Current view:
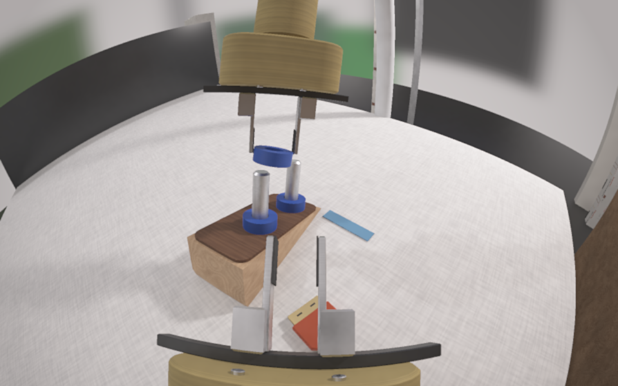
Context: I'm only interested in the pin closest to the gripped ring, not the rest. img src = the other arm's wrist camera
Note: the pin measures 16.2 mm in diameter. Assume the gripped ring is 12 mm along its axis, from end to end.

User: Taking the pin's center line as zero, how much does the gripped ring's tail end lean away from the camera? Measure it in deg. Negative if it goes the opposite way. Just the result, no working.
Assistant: 2
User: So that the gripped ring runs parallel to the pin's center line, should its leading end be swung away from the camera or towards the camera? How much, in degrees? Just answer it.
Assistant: 2° away
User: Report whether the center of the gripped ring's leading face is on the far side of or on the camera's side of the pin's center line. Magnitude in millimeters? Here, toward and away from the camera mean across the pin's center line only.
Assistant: Hard to tell from this view: somewhere between 8.0 mm to the camera's side and 6.0 mm to the far side. I'd look again from closer, or from another side.
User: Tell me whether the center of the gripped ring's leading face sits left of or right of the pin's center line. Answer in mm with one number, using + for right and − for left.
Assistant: 8.9
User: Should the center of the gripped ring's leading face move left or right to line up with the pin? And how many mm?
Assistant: 8.9 mm left
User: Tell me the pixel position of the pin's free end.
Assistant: (261, 171)
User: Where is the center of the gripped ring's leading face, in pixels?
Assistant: (271, 162)
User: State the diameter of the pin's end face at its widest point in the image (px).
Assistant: 13
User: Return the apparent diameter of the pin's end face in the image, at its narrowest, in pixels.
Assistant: 4
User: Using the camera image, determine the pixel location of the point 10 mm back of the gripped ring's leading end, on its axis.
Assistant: (273, 151)
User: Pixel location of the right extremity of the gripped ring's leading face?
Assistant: (290, 165)
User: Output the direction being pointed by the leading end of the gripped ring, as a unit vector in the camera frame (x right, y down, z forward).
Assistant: [-0.20, 0.93, 0.32]
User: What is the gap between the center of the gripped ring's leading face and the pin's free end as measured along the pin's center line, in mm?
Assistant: 10.5
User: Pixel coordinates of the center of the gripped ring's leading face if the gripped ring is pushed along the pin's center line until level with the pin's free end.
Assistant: (271, 173)
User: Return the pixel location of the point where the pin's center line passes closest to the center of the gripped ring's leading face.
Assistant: (262, 160)
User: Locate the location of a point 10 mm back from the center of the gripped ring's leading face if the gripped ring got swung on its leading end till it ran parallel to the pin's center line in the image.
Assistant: (272, 151)
